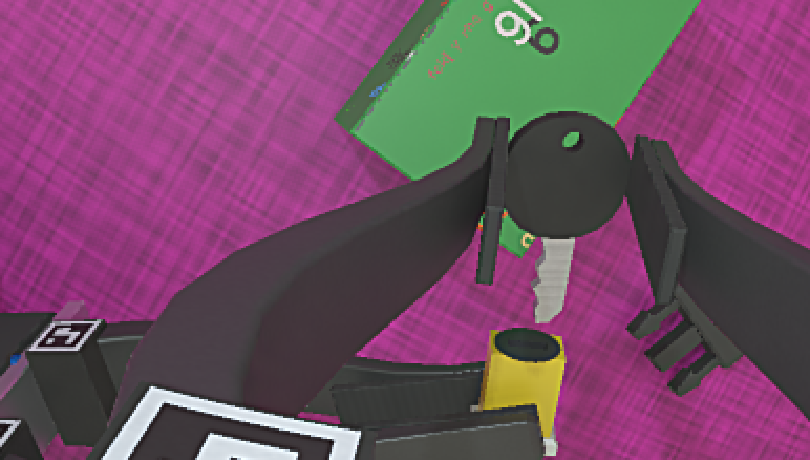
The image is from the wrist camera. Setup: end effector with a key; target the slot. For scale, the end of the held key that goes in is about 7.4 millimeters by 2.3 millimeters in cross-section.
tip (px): (540, 320)
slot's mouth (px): (527, 344)
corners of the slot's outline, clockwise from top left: (507, 339), (545, 343), (547, 349), (508, 346)
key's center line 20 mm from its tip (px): (556, 228)
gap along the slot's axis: 5.9 mm
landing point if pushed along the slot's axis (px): (535, 345)
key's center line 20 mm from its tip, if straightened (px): (556, 228)
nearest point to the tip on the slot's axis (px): (531, 319)
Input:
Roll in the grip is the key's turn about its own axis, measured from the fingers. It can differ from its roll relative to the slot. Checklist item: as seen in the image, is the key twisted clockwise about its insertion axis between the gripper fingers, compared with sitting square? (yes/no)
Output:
No
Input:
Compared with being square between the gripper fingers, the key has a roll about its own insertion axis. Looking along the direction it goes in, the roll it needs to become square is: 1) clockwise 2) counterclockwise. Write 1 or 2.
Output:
1
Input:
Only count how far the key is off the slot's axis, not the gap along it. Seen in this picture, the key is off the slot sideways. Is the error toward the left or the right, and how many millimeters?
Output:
Toward the right, 1.6 mm
